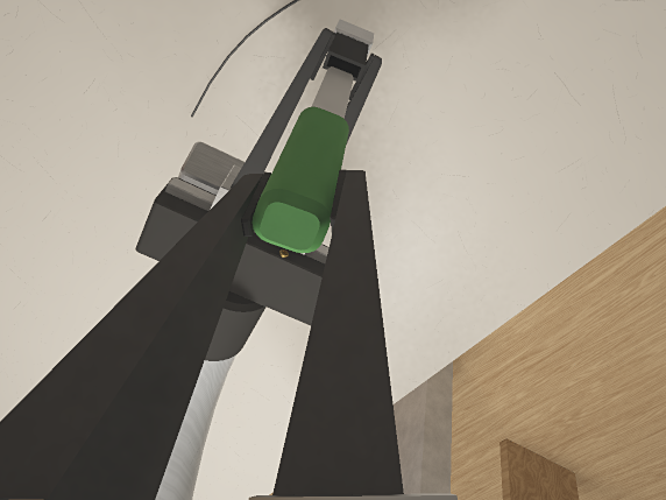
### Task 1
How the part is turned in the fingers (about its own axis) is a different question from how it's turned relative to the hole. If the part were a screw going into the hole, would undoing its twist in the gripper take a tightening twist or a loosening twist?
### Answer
It would take a loosening twist of 25 degrees.
